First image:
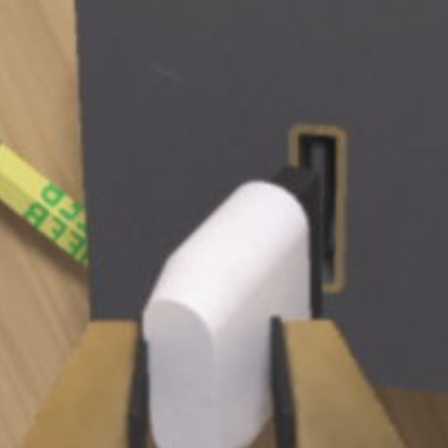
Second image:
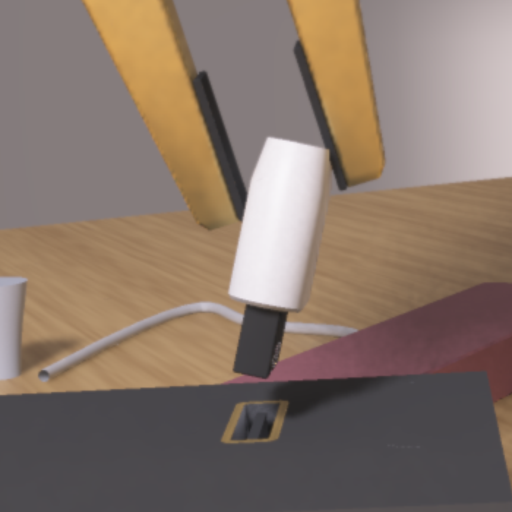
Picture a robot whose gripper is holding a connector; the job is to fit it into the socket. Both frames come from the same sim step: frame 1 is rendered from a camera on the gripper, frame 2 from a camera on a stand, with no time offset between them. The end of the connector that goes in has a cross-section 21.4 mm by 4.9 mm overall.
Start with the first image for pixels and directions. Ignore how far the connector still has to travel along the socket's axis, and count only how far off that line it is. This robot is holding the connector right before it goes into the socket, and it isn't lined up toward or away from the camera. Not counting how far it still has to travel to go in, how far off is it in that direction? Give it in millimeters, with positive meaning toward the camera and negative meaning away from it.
-1 mm

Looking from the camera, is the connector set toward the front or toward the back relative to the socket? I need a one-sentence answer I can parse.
It is set toward the back.

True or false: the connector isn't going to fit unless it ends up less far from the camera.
True

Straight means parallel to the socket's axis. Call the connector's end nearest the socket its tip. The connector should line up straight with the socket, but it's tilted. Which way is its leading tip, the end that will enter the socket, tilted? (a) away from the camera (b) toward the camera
b

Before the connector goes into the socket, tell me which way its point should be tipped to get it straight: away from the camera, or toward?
Away

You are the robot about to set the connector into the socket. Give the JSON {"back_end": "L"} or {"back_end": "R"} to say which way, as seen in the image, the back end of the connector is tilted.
{"back_end": "L"}
